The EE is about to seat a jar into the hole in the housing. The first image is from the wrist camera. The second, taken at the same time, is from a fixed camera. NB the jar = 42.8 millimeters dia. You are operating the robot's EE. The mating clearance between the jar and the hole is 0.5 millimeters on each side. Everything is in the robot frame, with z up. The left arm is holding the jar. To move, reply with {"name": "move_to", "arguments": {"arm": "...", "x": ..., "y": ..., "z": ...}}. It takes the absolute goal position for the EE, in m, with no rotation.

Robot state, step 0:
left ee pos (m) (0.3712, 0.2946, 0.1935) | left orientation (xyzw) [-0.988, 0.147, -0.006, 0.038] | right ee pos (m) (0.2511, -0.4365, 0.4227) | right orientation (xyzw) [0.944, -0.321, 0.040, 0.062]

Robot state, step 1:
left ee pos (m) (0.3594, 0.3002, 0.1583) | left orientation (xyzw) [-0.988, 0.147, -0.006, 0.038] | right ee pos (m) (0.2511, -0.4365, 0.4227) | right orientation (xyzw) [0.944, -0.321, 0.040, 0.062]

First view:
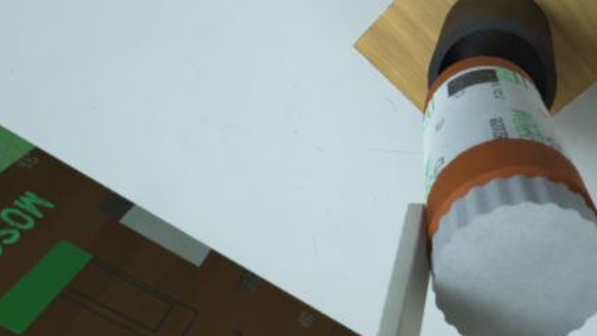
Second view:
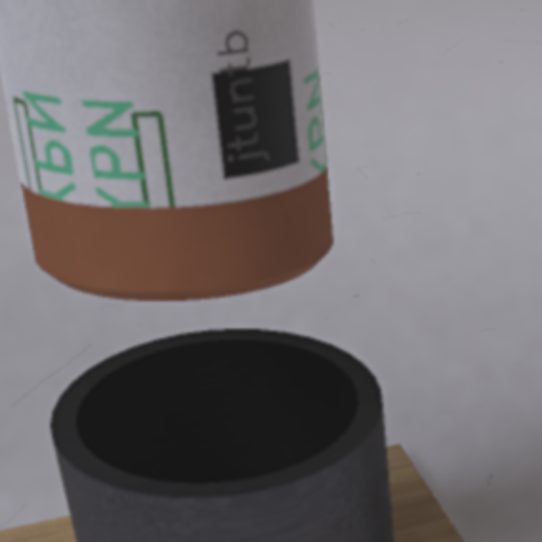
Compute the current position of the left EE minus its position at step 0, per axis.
(-0.0118, 0.0056, -0.0352)
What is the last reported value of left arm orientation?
[-0.988, 0.147, -0.006, 0.038]
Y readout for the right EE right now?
-0.4365
